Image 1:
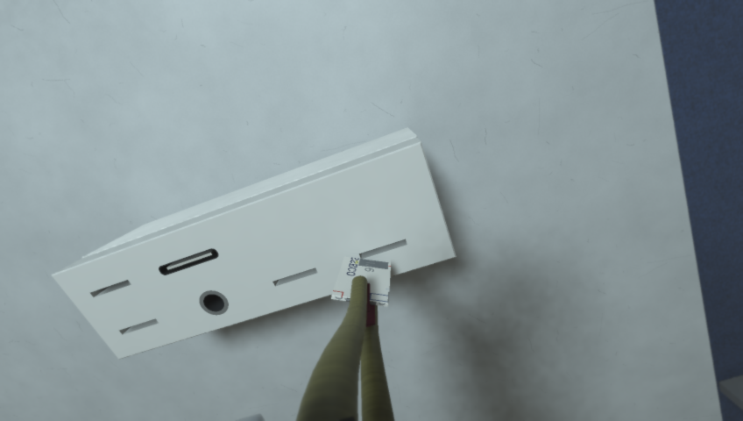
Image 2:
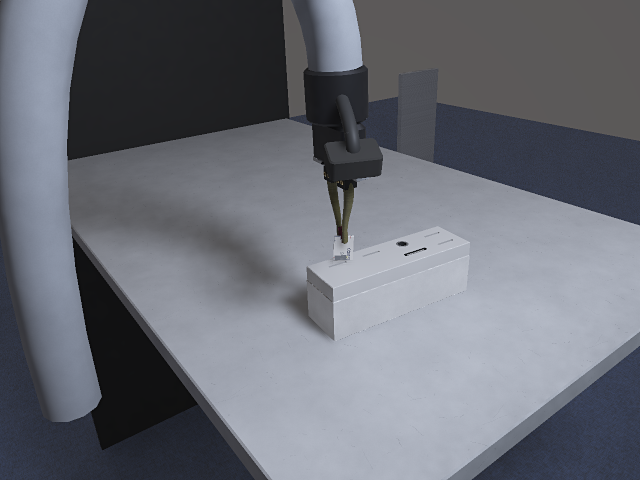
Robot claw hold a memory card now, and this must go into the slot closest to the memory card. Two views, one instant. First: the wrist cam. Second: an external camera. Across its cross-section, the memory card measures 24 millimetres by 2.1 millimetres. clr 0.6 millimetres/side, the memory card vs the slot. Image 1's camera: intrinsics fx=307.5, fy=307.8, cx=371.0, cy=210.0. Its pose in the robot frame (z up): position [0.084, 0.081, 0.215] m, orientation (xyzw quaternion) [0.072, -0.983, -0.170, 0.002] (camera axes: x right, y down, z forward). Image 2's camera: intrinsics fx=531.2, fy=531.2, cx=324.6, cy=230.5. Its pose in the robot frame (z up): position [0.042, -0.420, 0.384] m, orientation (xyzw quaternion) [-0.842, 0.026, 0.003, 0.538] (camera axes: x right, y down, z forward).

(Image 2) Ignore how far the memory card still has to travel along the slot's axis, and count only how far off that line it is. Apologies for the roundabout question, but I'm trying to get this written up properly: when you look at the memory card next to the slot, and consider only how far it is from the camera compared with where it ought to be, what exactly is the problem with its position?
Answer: It's too far from the camera

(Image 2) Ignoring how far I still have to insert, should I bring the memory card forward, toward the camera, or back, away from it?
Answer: I should bring it forward.

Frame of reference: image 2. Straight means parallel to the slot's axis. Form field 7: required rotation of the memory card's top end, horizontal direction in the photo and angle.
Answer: Left, 3.4°

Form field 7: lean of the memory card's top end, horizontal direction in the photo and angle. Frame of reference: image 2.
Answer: Right, 3.4°

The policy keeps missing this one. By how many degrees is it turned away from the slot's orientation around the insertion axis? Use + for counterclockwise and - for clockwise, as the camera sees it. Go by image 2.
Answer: -25.8°

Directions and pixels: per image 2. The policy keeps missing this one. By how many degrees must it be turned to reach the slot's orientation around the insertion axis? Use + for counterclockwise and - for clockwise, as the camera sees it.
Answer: 25.8°

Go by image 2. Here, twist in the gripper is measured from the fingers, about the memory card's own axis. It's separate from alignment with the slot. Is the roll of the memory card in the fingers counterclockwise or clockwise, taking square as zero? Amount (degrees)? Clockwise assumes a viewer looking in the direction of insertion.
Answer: Clockwise, 25.8°

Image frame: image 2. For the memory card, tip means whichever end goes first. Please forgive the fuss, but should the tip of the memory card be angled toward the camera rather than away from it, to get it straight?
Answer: No
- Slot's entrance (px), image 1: (383, 249)
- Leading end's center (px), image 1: (367, 261)
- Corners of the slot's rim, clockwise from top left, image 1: (358, 253), (405, 238), (407, 244), (361, 259)
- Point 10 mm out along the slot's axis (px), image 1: (383, 258)
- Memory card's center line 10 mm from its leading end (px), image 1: (365, 272)
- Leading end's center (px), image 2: (342, 259)
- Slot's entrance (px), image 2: (337, 264)
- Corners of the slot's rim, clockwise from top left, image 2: (328, 266), (345, 260), (347, 262), (329, 267)
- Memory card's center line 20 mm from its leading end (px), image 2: (343, 245)
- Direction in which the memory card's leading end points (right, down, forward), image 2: [-0.03, 0.93, 0.37]
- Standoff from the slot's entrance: 2 mm
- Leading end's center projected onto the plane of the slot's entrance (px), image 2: (342, 261)
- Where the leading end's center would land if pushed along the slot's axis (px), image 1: (367, 259)

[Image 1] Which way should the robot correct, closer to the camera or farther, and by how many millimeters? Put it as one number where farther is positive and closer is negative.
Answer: -6 mm
